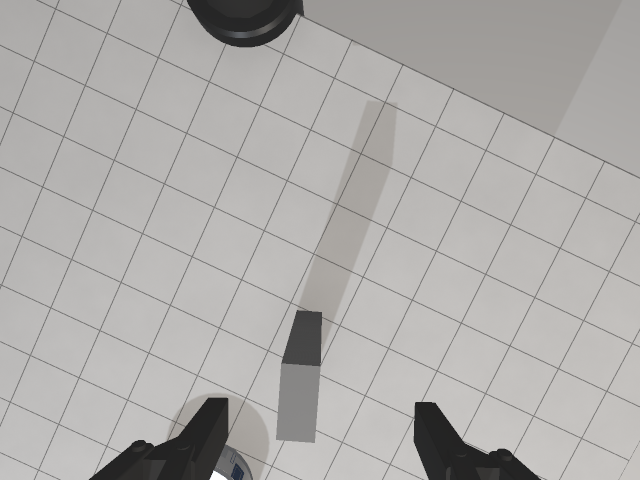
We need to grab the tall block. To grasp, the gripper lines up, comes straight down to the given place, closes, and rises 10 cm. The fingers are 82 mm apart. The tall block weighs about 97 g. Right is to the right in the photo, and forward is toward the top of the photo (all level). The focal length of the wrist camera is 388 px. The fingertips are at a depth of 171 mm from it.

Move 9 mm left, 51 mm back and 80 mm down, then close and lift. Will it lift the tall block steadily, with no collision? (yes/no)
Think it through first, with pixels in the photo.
Open fingertips: [245, 429] and [370, 432]
Their height above the table: 77 mm
Way in: clear.
Between the pads: nothing. They close 8 mm to the side of it.
Answer: no

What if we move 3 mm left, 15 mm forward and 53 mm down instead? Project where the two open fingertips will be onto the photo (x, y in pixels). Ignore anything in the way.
[245, 344] and [387, 347]

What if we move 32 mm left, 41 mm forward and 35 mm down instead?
[182, 307] and [338, 310]
